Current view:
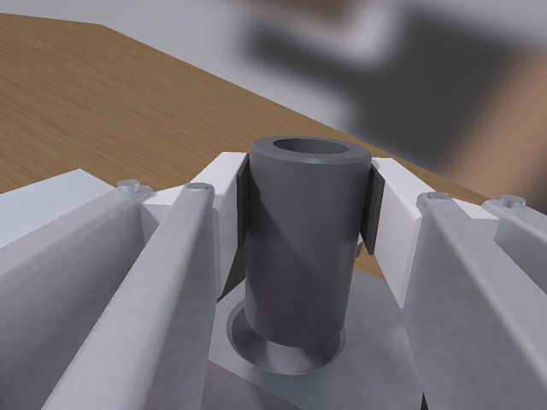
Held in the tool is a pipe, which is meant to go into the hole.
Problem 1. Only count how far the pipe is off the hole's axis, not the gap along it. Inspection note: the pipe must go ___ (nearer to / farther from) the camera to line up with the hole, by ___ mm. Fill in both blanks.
Farther from, 0.9 mm
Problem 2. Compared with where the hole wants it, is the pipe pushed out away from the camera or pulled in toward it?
Pulled in
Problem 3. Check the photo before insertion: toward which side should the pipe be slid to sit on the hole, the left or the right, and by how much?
The left, 2.6 mm
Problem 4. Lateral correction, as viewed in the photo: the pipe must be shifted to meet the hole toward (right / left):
Left
